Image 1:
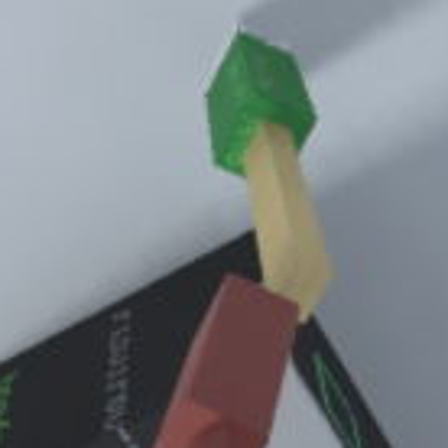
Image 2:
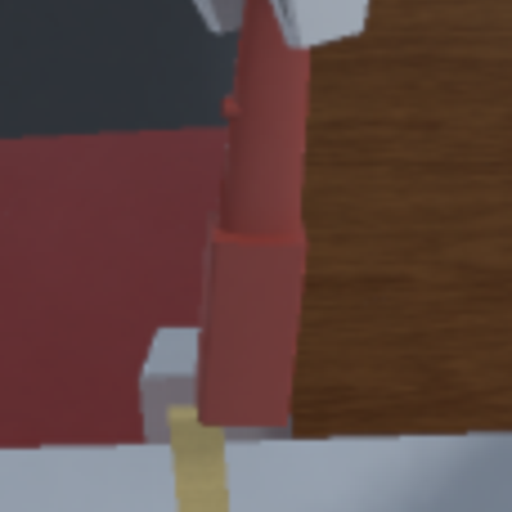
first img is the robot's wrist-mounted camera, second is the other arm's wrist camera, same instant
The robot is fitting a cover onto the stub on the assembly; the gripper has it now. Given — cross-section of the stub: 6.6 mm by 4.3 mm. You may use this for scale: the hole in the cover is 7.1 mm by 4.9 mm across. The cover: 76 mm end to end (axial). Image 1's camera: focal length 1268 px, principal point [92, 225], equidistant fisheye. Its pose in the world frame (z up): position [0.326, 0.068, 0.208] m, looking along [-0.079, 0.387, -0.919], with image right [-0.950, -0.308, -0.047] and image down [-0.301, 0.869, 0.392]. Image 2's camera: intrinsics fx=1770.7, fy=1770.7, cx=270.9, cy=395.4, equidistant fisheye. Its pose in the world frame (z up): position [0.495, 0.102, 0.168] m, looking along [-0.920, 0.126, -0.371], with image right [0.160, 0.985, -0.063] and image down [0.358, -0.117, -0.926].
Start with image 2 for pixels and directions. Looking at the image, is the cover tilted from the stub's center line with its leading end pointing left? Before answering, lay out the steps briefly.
Leading end at [240, 409]
30 mm back along its center line: [261, 185]
If it were straight, that would be at [222, 171]
The difference has a component of 36.9 px right
At about 8.67 px/mm, that's 36.9 / 8.67 = 4.3 mm
Its back end leans asin(4.3 / 30) = 8° that way, so its leading end points left
So: Yes

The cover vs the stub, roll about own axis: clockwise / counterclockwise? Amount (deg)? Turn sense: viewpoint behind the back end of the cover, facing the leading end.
Counterclockwise, 3°

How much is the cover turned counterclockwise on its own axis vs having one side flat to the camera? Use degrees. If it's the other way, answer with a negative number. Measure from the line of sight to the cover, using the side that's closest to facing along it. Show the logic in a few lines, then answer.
Across its leading end, its midline runs from [196, 408] to [284, 410]
Square to the camera, that would run from [196, 405] to [284, 413]
So it's rolled about 8° counterclockwise
So: 8

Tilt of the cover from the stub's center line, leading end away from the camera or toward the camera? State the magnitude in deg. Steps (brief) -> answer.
If it were straight, the cover would be seen about 68° from end-on
It's seen about 59° from end-on
Its back end leans 68 - 59 = 9° toward the camera, so its leading end points away from the camera
So: Away, 9°

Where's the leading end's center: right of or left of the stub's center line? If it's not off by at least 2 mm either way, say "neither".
Right

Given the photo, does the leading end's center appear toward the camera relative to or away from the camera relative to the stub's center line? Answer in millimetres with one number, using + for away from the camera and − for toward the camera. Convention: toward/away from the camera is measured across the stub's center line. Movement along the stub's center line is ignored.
-4.0

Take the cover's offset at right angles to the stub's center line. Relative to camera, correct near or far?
Far
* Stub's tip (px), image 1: [301, 291]
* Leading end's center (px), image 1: [245, 325]
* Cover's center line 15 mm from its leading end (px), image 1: [222, 402]
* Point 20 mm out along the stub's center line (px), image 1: [322, 384]
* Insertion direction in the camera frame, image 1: [0.05, -0.39, 0.92]
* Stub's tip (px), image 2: [195, 411]
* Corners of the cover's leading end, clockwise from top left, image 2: [193, 390], [280, 392], [288, 429], [198, 427]
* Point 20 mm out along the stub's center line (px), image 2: [182, 258]
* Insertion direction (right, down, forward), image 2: [0.06, 0.93, 0.37]
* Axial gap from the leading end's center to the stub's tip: 1.5 mm
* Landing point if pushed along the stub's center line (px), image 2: [241, 420]
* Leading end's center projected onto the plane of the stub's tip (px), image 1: [245, 319]
